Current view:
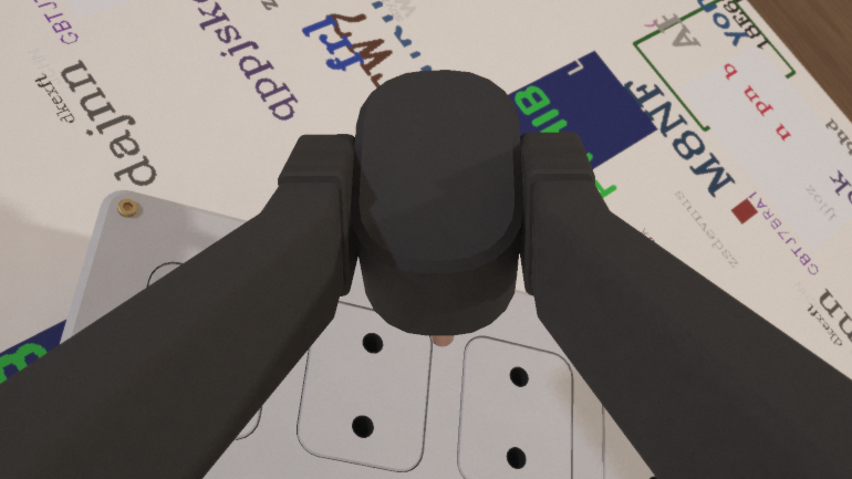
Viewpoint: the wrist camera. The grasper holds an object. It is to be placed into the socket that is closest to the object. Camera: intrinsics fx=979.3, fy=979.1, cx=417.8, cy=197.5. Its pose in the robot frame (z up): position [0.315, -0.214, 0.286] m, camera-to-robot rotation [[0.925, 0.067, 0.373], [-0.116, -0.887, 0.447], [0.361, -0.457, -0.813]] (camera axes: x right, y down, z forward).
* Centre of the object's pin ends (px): [442, 289]
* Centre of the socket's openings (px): [367, 383]
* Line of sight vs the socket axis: 25.7°
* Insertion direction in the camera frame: [-0.36, 0.46, 0.81]
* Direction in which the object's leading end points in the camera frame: [0.04, 0.54, 0.84]
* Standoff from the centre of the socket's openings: 40.8 mm
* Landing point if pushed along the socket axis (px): [371, 360]
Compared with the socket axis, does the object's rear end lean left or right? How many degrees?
Left, 23.4°
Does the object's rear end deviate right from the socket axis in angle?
No
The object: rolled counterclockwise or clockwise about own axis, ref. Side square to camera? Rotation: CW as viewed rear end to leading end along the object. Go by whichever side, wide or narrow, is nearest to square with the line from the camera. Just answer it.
Clockwise
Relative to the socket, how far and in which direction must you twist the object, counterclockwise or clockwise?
Twist it 3.8° clockwise.
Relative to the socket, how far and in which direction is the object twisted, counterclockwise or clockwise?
It's twisted 3.8° counterclockwise.
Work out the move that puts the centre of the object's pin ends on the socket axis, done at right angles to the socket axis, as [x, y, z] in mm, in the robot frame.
[-1.4, -5.3, 0.0]
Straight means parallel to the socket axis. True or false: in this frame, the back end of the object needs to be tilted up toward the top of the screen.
False
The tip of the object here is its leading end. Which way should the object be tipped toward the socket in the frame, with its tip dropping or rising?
rising
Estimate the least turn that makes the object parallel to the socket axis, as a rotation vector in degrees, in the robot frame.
[6, 23, 0]
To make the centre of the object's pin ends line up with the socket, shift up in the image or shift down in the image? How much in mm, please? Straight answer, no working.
Down, 5.5 mm
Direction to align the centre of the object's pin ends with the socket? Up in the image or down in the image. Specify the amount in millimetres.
Down, 5.5 mm
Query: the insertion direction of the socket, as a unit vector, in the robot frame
[0.00, 0.00, -1.00]
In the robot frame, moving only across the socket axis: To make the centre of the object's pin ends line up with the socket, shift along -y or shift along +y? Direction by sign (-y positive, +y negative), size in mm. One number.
+5.3
